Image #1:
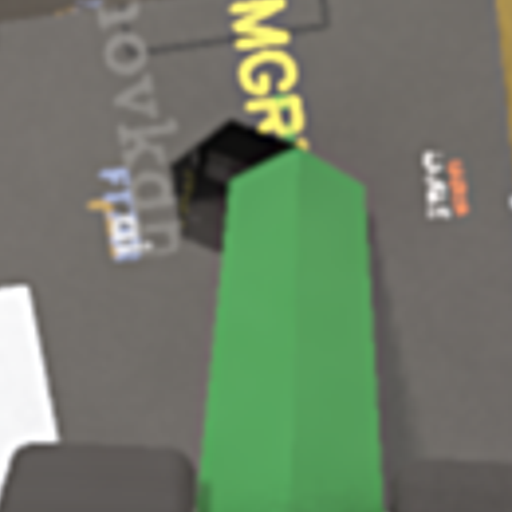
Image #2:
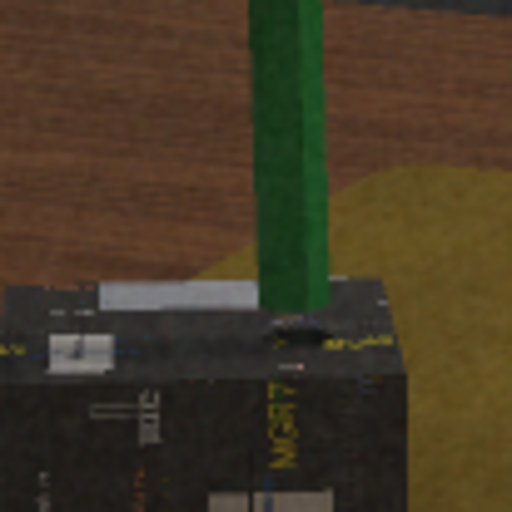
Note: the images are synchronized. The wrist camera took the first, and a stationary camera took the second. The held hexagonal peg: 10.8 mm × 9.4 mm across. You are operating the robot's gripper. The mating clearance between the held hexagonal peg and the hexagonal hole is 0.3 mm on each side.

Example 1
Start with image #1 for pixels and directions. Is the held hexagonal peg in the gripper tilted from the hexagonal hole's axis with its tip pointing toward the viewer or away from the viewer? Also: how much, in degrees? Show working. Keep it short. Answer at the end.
Tip at x=295, y=220
30 mm back along its center line: x=291, y=387
If it were straight, that would be at x=288, y=375
The difference has a component of 11.6 px away from the viewer
At about 15.68 px/mm, that's 11.6 / 15.68 = 0.7 mm
Its tail end leans asin(0.7 / 30) = 1° that way, so its tip points toward the viewer
Answer: 1° toward

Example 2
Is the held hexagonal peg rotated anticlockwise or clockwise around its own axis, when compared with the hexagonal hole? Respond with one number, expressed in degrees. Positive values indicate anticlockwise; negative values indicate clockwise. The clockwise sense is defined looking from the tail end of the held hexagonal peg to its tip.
-10
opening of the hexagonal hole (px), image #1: x=242, y=192
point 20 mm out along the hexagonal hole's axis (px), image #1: x=231, y=282
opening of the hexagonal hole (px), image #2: x=297, y=337
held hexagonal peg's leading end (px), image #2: x=294, y=304
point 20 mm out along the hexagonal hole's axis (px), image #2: x=296, y=211
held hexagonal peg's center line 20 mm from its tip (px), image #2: x=290, y=176
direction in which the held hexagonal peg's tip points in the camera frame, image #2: [0.00, 0.97, 0.24]
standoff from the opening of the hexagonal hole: 6.5 mm
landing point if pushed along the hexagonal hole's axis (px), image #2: x=294, y=345
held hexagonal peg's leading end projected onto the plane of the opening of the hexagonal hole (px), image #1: x=296, y=193
